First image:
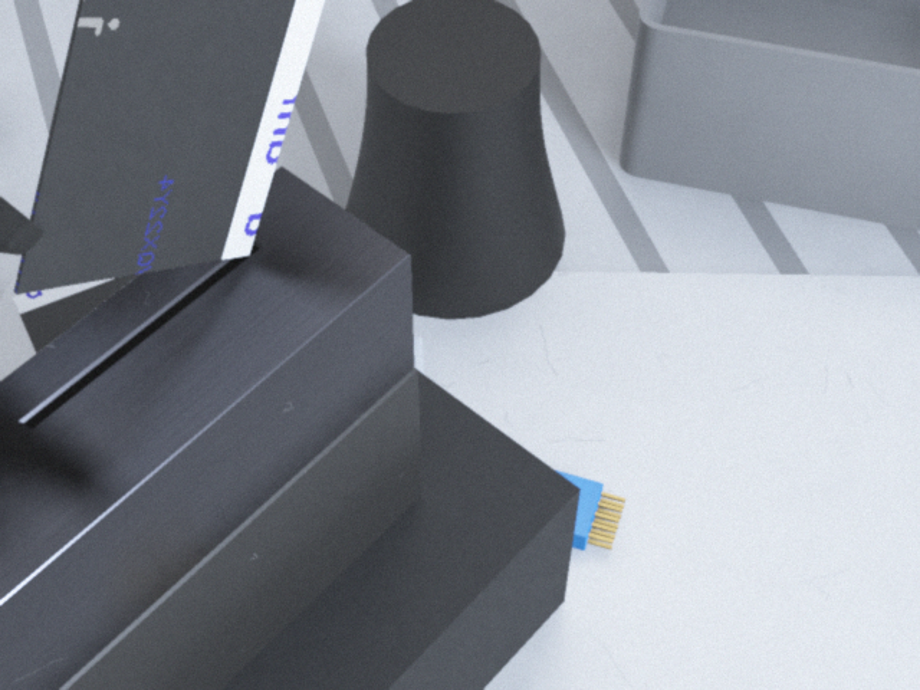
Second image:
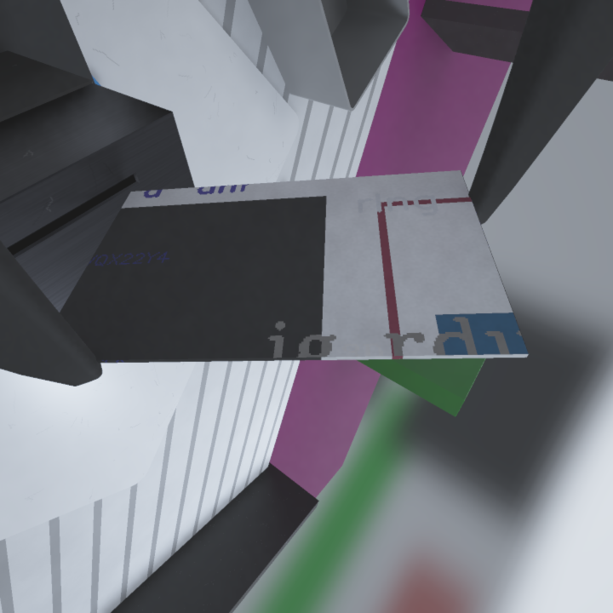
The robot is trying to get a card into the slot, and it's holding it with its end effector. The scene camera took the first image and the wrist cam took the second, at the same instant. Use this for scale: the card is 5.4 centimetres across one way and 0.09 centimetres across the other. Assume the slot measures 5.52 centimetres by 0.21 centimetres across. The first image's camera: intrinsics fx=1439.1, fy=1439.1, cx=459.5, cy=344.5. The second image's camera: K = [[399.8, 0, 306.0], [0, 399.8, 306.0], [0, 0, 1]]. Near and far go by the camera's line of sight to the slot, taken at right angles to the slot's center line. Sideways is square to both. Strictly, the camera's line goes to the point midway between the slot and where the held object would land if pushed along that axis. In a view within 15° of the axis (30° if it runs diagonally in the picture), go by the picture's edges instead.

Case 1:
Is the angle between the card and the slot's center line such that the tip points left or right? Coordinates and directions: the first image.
left
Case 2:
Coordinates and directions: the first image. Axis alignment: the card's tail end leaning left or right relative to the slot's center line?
right
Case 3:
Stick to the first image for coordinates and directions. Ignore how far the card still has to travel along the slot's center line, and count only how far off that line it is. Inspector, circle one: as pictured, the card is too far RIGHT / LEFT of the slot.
Right
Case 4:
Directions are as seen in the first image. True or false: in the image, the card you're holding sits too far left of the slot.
False
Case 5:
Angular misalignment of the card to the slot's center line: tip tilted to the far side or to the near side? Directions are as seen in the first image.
near side
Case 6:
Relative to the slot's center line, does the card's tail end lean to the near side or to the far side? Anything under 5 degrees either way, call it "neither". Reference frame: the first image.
far side
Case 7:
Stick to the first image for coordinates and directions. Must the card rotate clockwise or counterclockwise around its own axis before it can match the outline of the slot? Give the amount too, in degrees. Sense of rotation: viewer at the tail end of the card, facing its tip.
0 degrees
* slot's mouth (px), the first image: (146, 329)
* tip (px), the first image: (141, 272)
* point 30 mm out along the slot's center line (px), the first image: (115, 221)
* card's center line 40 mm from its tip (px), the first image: (198, 56)
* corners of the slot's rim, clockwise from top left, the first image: (24, 420), (250, 241), (258, 247), (31, 426)
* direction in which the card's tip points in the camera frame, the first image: [-0.32, 0.86, 0.40]
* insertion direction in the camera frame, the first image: [-0.01, 0.59, 0.81]
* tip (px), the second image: (90, 261)
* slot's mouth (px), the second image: (43, 233)
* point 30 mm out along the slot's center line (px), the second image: (120, 285)
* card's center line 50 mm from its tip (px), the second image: (310, 251)
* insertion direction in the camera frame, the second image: [-0.80, -0.44, 0.40]
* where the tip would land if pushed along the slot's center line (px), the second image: (51, 235)
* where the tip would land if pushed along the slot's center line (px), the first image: (156, 329)
